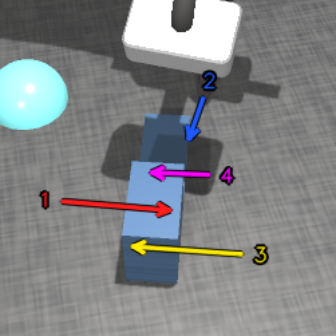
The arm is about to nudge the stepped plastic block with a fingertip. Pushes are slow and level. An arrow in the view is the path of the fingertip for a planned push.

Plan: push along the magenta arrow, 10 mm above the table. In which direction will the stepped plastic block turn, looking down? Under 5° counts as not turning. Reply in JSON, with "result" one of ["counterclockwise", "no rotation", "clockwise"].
{"result": "counterclockwise"}
